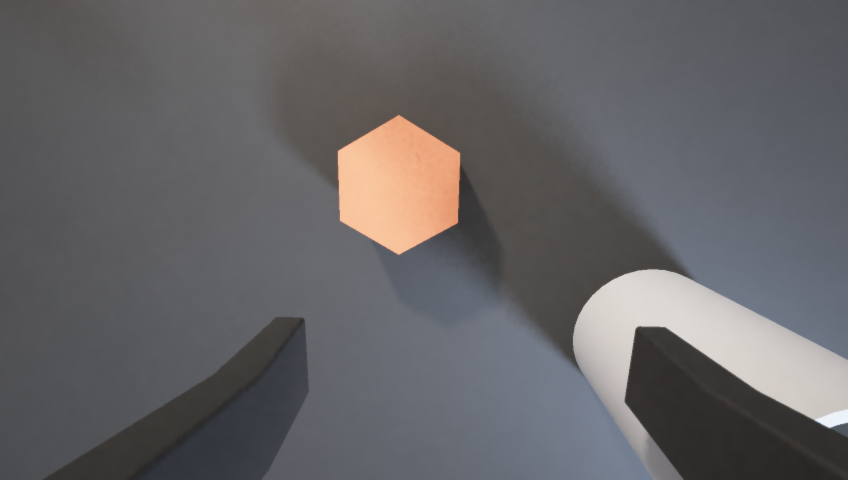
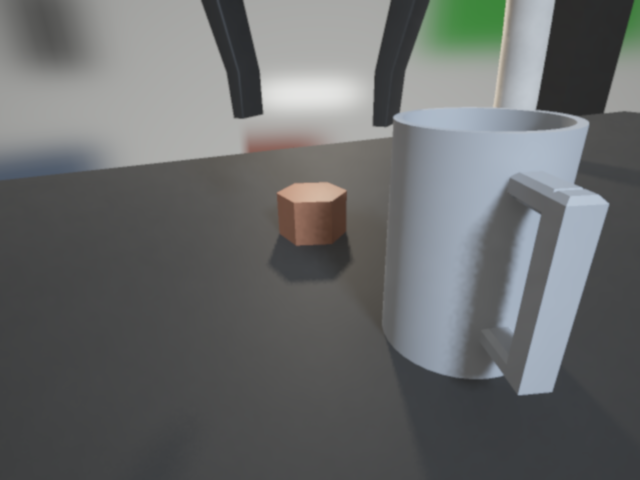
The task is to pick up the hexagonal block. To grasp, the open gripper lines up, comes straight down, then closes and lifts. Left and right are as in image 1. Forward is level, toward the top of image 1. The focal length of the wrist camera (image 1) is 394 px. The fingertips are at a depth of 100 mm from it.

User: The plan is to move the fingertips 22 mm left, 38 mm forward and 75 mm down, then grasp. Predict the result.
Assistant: It's held firmly, and lifts cleanly.

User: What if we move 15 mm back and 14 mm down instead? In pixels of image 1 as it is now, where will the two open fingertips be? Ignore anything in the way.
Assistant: (325, 377) and (600, 385)

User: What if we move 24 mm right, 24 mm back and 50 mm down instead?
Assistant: (411, 347) and (621, 353)

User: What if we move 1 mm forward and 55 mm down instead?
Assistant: (350, 282) and (561, 287)

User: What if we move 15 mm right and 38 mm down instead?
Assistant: (384, 300) and (620, 306)

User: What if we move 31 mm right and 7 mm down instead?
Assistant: (428, 345) and (734, 353)
